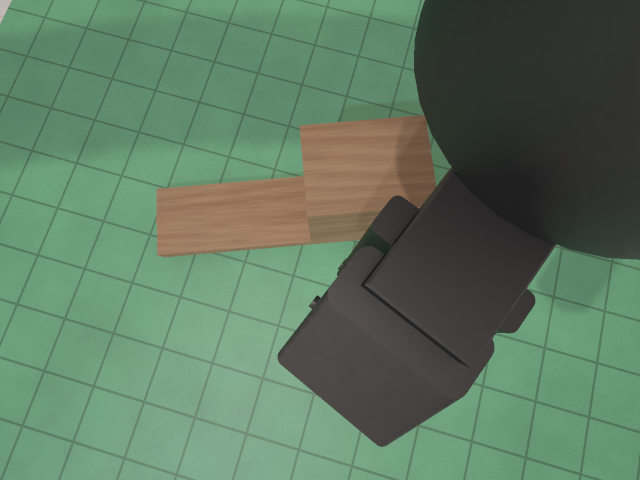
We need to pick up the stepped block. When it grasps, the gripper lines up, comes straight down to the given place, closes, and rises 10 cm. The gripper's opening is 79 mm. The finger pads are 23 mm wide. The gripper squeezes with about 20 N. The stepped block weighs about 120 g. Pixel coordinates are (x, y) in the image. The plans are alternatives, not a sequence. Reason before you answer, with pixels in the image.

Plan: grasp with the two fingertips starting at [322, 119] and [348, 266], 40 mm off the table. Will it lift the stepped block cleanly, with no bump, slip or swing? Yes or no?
Way in: clear.
The fingers overlap it by 33 mm from their tips.
Width at the pads: 41 mm
Once gripped, the pads press on it head-on.
Weight: about 120 g
Center of mass: [332, 196], 1 mm horizontally from the middle of where it's gripped
The pads can hold that.
Answer: Yes

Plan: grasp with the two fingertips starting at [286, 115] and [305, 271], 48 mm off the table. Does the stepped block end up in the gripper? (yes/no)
Way in: clear.
The fingers overlap it by 25 mm from their tips.
Width at the pads: 39 mm
Once gripped, the pads press on it head-on.
Weight: about 120 g
Center of mass: [332, 196], 12 mm horizontally from the middle of where it's gripped
The pads can hold that.
Answer: yes

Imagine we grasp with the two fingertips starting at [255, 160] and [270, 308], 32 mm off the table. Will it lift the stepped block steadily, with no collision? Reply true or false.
Way in: clear.
Between the pads: nothing. They close 13 mm to the side of it.
Answer: false

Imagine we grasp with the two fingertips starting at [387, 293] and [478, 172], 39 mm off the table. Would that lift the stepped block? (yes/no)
Way in: clear.
The fingers overlap it by 33 mm from their tips.
They meet a corner or a slope.
That's too steep for friction to hold.
Answer: no

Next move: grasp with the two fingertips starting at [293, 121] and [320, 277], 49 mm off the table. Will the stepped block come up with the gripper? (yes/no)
Way in: clear.
The fingers overlap it by 24 mm from their tips.
Width at the pads: 40 mm
Once gripped, the pads press on it head-on.
Weight: about 120 g
Center of mass: [332, 196], 11 mm horizontally from the middle of where it's gripped
The pads can hold that.
Answer: yes

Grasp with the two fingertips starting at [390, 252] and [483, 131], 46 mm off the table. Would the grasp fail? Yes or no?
Way in: clear.
The fingers overlap it by 27 mm from their tips.
They meet a corner or a slope.
That's too steep for friction to hold.
Answer: Yes
